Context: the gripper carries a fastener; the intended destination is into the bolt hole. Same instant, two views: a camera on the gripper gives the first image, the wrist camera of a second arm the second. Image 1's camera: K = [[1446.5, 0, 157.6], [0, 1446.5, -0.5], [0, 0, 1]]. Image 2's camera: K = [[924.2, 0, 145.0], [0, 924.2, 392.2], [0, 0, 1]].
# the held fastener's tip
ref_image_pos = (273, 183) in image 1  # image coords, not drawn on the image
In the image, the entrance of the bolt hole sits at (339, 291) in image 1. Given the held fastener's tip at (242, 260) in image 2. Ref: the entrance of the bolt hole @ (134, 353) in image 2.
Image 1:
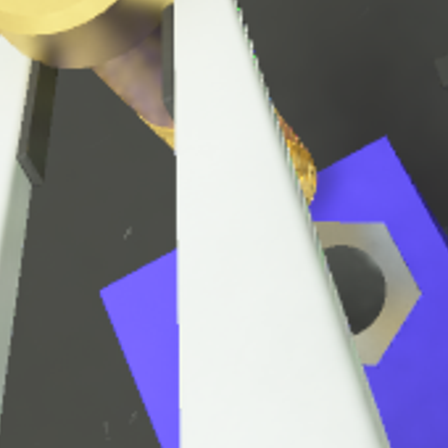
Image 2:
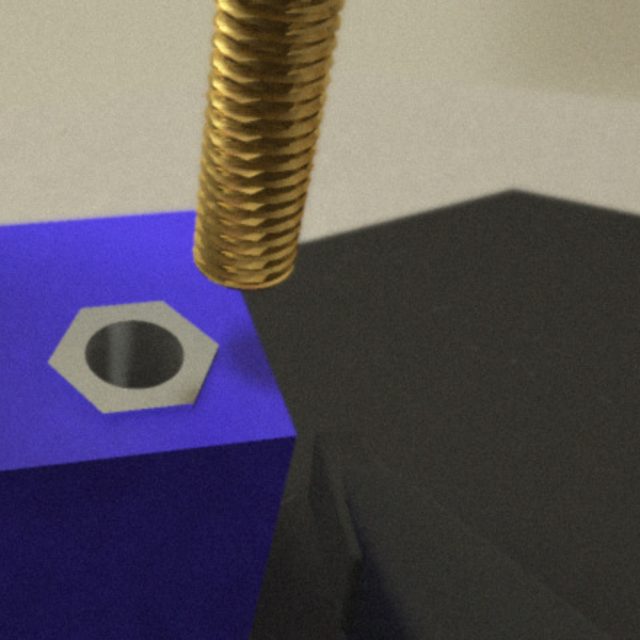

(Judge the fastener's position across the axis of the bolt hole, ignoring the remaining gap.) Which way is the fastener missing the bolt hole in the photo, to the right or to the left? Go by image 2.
It's missing it to the right.
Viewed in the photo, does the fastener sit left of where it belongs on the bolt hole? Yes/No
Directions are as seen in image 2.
No
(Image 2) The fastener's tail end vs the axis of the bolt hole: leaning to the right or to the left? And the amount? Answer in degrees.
0°
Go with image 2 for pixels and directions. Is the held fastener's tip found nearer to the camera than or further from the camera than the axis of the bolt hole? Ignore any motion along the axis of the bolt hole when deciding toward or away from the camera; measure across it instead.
further
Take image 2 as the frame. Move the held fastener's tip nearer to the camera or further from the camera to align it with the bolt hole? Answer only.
nearer
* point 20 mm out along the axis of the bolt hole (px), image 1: (311, 262)
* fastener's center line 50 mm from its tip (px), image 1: (179, 77)
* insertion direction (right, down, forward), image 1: [0.33, 0.41, 0.85]
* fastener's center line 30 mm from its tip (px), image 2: (268, 76)
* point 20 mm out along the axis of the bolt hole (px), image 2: (138, 256)
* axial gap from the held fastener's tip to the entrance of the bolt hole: 17 mm
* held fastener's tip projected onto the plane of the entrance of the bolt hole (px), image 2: (231, 343)
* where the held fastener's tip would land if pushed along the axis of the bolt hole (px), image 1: (299, 211)
